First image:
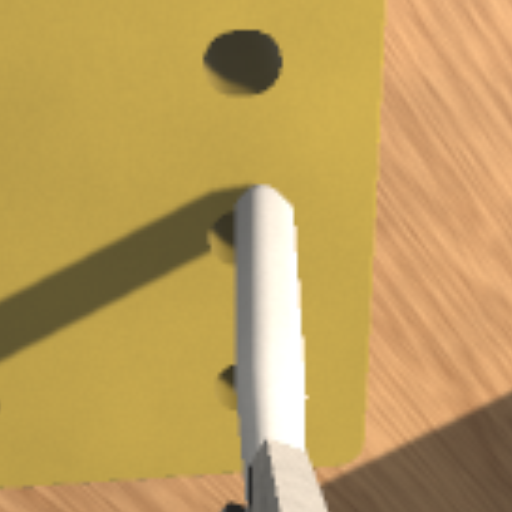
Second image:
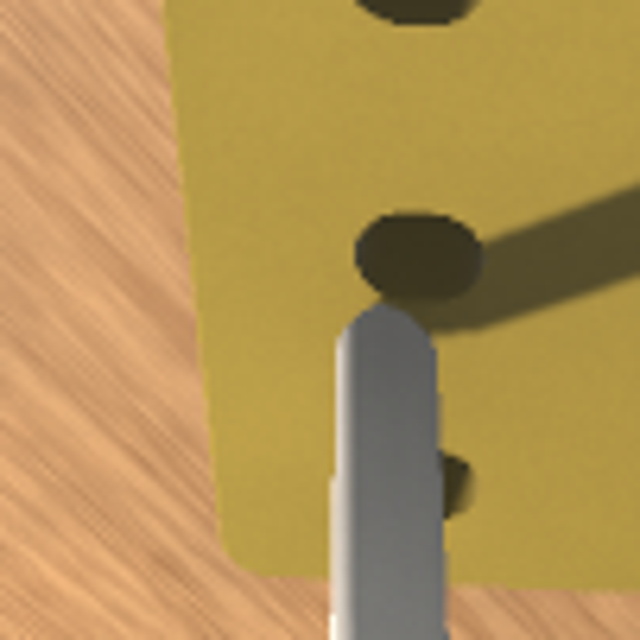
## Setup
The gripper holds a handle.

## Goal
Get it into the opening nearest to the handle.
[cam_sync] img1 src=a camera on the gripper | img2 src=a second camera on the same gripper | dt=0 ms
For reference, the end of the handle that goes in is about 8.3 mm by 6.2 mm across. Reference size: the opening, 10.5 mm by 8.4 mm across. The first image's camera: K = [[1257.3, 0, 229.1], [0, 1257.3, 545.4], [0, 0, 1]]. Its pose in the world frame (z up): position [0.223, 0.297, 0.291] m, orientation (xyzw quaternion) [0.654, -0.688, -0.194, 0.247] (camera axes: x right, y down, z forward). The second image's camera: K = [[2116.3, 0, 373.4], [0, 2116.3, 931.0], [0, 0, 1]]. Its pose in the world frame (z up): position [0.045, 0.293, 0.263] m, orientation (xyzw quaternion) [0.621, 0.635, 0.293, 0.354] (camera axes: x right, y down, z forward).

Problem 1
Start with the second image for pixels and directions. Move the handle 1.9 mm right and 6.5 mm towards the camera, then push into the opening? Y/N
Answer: No. Tilt the handle's back end 4° left and 10° away from the camera, pivoting on its leading end. Twist it 25° counterclockwise, as seen from its back end. Then make that move, and guide it straight in.
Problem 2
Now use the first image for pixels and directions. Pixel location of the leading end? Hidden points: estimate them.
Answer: [263, 198]
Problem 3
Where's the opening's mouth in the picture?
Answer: [245, 238]
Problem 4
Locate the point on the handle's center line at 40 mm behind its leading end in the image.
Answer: [270, 374]
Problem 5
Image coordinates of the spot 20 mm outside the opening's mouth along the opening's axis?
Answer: [260, 298]
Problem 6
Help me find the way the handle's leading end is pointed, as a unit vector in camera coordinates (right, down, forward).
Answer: [0.00, -0.71, 0.70]
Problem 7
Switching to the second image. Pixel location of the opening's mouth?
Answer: [419, 257]
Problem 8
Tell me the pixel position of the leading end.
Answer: [387, 328]
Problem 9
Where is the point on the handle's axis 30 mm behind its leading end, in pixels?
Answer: [389, 539]
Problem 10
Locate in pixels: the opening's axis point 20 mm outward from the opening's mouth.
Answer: [399, 425]
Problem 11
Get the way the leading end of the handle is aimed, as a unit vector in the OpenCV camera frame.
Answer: [0.00, -0.71, 0.70]
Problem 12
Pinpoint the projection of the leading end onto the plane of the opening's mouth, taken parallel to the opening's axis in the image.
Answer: [388, 319]
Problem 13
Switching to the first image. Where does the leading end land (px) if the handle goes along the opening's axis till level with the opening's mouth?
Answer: [263, 195]
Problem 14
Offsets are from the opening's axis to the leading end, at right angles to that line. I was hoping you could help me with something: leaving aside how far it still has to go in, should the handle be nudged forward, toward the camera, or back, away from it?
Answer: back
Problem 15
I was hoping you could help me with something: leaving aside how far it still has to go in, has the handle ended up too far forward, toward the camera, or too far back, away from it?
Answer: forward
